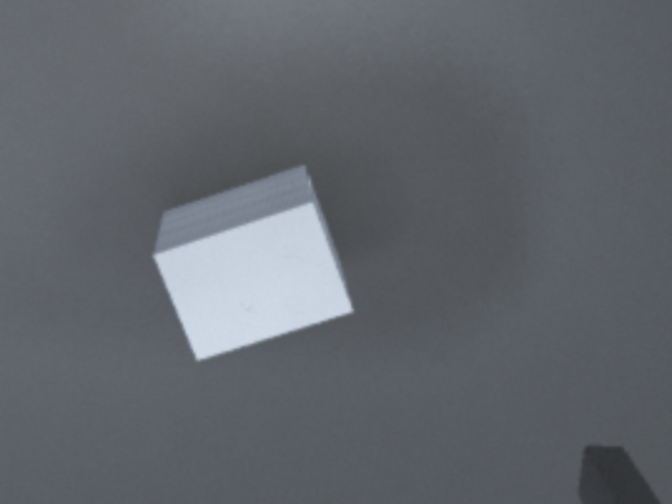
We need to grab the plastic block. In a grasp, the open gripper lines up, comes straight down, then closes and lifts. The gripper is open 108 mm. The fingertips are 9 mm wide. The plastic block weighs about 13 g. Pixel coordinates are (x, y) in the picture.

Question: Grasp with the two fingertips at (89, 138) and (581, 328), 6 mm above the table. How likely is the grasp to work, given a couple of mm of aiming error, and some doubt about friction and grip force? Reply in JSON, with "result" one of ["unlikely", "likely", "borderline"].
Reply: {"result": "unlikely"}
